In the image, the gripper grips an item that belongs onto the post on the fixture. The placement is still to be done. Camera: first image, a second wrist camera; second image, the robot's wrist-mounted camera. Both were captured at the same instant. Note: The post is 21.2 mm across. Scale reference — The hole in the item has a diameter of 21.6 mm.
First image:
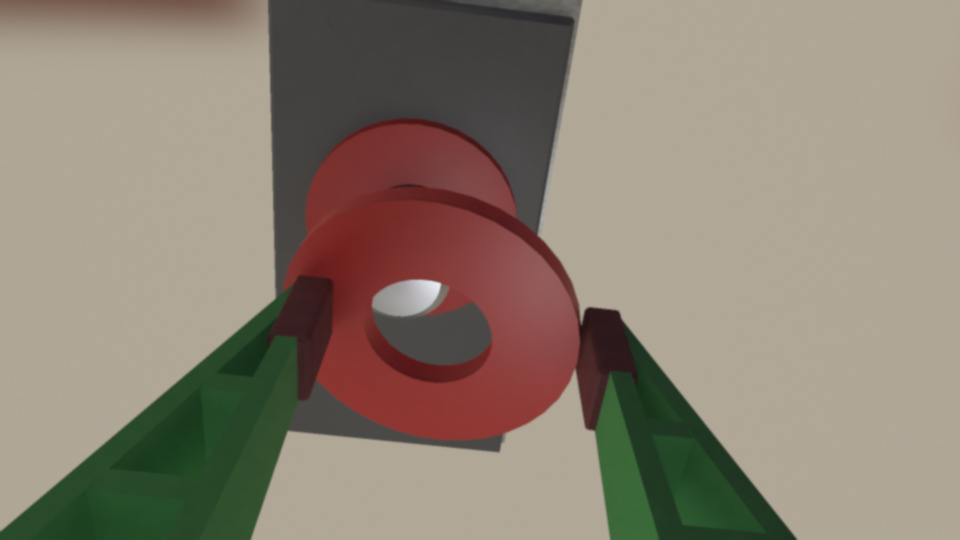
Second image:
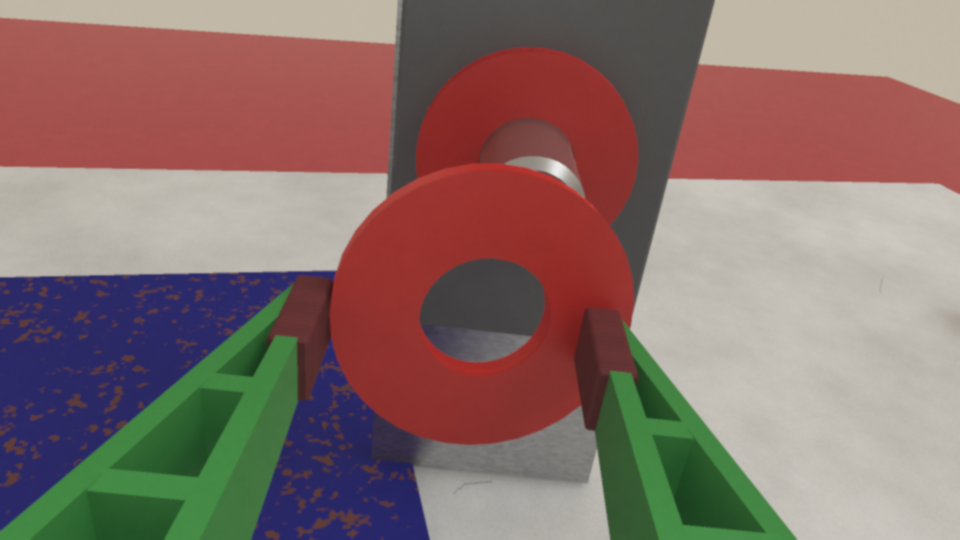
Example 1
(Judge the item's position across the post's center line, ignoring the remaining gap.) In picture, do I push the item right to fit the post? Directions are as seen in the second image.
Yes
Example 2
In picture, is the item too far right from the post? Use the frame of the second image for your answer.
No
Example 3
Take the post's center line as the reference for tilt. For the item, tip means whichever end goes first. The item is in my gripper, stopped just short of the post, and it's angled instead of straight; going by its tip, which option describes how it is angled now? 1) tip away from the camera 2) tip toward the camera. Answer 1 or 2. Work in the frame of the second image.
1
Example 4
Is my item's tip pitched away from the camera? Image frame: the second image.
Yes.
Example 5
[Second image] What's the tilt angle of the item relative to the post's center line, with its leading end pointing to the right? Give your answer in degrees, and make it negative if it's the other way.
-9
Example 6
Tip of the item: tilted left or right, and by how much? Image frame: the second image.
Left by 9°
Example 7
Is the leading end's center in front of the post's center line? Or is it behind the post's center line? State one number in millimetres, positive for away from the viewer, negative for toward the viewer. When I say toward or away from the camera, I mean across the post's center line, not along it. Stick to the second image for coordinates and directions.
+6.2
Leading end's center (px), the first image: (433,316)
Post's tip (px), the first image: (398,280)
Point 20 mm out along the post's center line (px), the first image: (385,336)
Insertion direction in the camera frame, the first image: [0.02, -0.48, 0.88]
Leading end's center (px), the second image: (481,306)
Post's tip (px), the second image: (531,212)
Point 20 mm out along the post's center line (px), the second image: (537,261)
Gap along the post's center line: 23.9 mm
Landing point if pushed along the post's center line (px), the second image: (483,242)
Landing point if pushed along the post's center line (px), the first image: (442,251)
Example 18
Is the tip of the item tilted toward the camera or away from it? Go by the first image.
toward
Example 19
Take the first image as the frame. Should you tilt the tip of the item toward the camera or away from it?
away
